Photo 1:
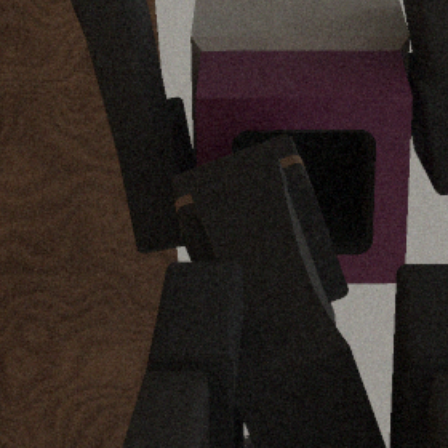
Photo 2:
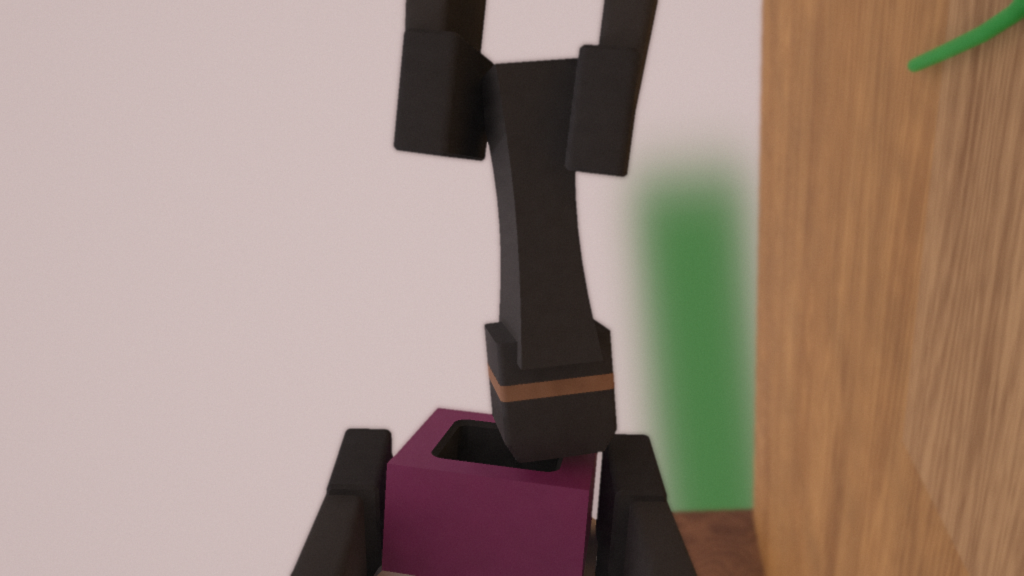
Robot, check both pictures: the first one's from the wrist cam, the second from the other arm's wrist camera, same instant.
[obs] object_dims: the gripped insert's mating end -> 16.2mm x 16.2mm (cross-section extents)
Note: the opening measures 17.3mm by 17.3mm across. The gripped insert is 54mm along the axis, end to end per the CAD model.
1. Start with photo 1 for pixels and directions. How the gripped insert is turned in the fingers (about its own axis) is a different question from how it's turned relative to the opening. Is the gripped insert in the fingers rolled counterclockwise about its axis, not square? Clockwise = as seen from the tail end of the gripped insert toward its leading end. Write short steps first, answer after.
Across its leading end, its midline runs from (199, 212) to (291, 177)
Square in the fingers, that would run from (197, 199) to (293, 191)
So it's rolled about 18° counterclockwise
=> yes

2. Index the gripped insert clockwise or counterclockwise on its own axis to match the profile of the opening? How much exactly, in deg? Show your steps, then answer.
Across its leading end, its midline runs from (199, 212) to (291, 177)
Matched to the opening, that would run from (197, 199) to (293, 190)
So it's rolled about 18° counterclockwise
=> 18° clockwise

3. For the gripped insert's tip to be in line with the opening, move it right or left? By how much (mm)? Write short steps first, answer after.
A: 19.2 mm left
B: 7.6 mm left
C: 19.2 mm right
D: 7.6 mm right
Leading end at (245, 195), opening at (303, 194)
Gap along the axis ≈ 1.3 mm
Pushed straight in, it lands at (246, 190)
Its miss has a component of 57.5 px left
Scale that way ≈ 7.57 px/mm
Offset = 57.5 / 7.57 = 7.6 mm
=> D

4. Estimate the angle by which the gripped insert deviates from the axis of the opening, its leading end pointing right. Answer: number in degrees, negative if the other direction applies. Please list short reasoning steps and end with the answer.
Leading end at (245, 195)
30 mm back along its center line: (284, 322)
If it were straight, that would be at (243, 330)
The difference has a component of 41.9 px right
At about 9.17 px/mm, that's 41.9 / 9.17 = 4.6 mm
Its tail end leans asin(4.6 / 30) = 9° that way, so its leading end points left
=> -9

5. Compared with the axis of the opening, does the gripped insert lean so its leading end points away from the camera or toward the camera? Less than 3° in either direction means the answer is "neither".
neither

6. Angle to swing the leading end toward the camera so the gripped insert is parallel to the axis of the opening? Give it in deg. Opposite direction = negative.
1

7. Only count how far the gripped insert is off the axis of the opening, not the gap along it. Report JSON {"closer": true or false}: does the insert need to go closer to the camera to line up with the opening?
{"closer": false}

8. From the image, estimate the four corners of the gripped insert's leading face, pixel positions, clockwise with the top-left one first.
(183, 171), (277, 136), (306, 217), (215, 252)

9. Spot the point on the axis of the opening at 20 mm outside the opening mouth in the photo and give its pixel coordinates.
(309, 277)

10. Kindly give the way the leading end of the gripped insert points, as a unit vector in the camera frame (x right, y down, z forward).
[-0.21, -0.31, 0.93]

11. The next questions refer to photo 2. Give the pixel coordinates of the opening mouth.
(503, 443)

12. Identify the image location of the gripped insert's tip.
(553, 443)

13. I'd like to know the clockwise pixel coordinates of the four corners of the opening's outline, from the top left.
(460, 420), (565, 432), (553, 470), (434, 455)

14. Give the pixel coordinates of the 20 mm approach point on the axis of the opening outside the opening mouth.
(512, 314)

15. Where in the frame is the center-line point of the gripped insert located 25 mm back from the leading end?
(540, 278)

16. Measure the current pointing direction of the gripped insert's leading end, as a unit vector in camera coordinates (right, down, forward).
[0.09, 0.99, 0.14]

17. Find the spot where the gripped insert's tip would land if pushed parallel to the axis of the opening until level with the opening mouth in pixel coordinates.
(552, 451)

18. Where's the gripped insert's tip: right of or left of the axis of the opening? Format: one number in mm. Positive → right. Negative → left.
7.5

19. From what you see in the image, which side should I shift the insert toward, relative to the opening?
The left

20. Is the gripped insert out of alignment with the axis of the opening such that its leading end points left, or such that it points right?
right

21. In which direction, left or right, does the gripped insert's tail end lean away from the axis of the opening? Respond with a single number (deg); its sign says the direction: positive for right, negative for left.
-9
